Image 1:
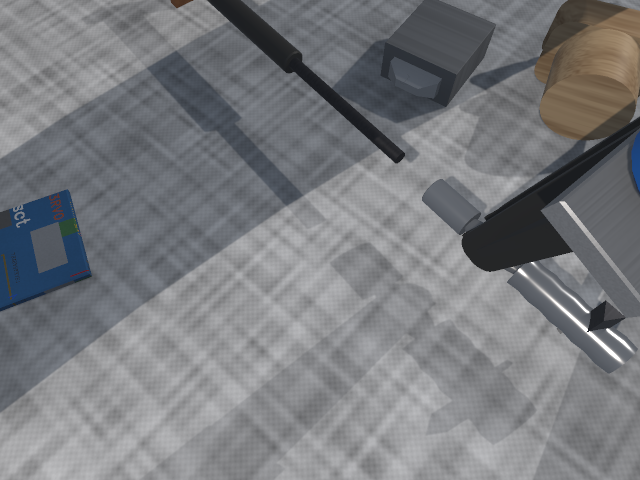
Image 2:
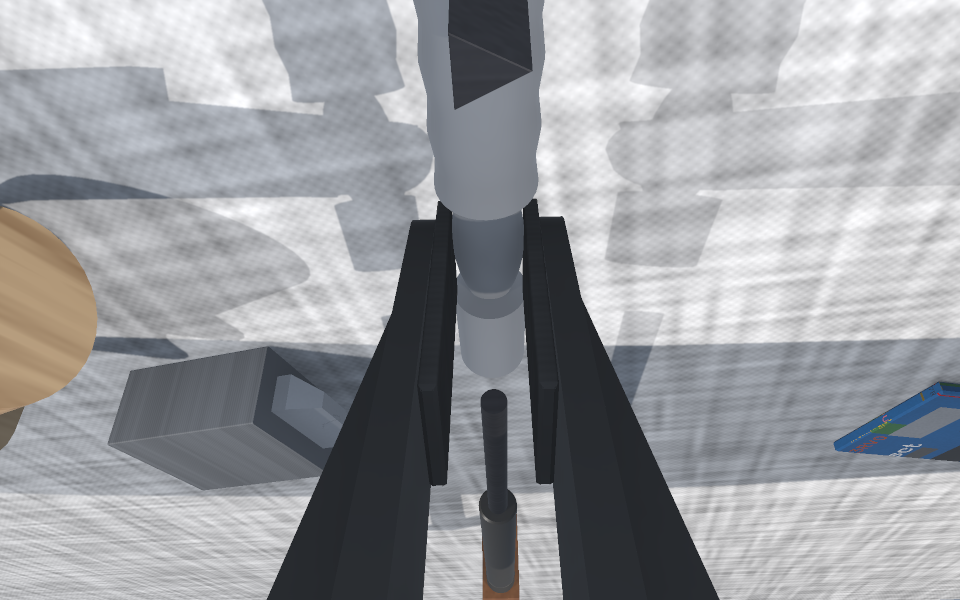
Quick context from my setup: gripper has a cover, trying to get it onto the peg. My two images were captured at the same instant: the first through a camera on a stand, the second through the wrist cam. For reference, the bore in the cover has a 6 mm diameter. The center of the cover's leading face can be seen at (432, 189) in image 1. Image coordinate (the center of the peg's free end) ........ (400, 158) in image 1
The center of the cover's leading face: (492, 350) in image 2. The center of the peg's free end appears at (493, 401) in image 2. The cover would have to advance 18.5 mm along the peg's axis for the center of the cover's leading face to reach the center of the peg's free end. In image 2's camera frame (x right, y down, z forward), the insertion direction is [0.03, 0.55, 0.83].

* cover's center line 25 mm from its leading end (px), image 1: (480, 232)
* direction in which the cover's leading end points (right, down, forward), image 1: [-0.63, -0.68, 0.37]
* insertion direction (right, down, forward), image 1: [-0.63, -0.68, 0.37]
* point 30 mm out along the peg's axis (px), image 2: (490, 324)
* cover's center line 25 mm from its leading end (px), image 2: (489, 269)
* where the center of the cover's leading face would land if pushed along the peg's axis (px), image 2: (494, 394)
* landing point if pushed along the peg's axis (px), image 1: (399, 160)
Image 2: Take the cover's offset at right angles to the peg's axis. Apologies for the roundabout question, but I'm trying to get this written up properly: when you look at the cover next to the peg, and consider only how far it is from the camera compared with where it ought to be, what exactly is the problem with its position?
It's too far from the camera
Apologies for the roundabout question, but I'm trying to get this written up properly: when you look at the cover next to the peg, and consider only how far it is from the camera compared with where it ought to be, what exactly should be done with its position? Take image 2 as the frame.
Move it closer to the camera
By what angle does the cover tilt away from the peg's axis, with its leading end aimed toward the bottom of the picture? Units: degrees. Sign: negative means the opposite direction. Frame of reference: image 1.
0
